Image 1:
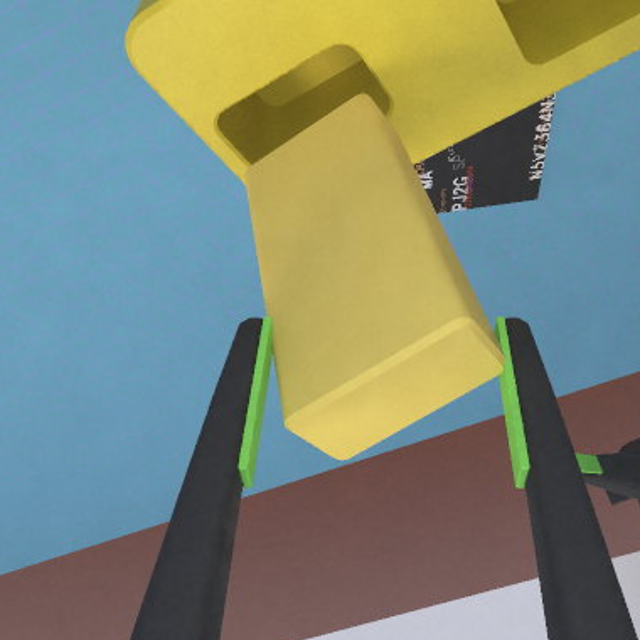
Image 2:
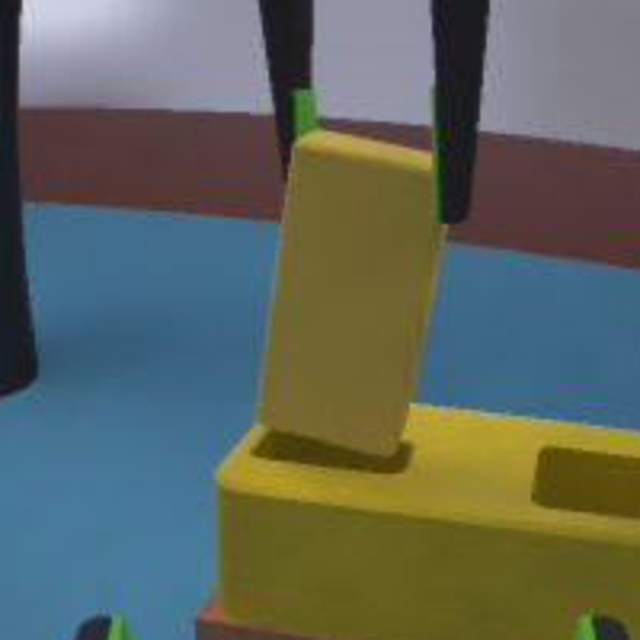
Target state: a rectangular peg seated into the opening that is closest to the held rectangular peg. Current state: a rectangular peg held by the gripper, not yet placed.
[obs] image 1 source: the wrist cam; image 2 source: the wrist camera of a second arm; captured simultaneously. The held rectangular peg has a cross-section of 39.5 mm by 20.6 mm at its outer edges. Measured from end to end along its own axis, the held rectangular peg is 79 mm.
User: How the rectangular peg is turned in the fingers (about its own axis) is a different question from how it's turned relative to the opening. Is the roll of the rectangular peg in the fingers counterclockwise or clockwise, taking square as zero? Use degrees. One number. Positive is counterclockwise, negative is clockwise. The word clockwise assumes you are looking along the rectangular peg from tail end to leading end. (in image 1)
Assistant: 31

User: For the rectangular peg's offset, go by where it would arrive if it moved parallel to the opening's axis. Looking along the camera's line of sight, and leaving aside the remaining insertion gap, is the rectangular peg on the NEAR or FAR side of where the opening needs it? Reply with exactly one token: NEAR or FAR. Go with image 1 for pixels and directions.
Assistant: FAR

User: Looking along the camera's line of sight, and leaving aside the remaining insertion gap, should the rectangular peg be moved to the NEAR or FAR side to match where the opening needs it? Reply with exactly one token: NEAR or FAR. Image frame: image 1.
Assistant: NEAR

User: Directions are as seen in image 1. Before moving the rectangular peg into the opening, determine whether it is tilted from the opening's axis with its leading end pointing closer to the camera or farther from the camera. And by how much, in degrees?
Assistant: 1° farther

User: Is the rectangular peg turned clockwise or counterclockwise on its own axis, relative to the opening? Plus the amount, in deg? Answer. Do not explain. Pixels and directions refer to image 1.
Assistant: 0°

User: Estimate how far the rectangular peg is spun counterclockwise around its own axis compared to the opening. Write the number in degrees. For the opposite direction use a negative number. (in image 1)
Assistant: 0

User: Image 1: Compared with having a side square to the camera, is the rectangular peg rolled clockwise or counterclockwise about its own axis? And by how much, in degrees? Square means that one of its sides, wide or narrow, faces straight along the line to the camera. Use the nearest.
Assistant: 20° counterclockwise

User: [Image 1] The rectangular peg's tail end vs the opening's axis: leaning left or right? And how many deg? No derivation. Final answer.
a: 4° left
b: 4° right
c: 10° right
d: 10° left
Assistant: c

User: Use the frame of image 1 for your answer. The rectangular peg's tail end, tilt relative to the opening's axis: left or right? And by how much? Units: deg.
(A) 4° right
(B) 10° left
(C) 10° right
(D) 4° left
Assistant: C

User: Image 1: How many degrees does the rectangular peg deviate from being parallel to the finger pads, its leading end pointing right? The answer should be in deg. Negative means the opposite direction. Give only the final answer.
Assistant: -14
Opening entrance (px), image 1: [303, 116]
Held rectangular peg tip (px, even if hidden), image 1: [322, 155]
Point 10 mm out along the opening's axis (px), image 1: [303, 137]
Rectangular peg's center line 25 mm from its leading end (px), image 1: [341, 213]
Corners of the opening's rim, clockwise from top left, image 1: [208, 121], [347, 38], [397, 111], [266, 183]
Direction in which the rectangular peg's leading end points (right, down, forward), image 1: [-0.24, -0.63, 0.73]
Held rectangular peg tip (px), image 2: [330, 427]
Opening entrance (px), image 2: [333, 447]
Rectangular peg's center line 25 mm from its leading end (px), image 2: [344, 345]
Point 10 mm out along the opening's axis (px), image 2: [334, 415]
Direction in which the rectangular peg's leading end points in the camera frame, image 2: [-0.16, 0.84, 0.51]
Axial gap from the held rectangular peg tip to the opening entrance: 9.6 mm
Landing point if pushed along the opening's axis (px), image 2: [329, 458]
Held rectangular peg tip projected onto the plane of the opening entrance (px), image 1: [322, 134]

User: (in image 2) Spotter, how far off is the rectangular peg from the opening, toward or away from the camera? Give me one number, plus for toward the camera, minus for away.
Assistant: +7.7 mm
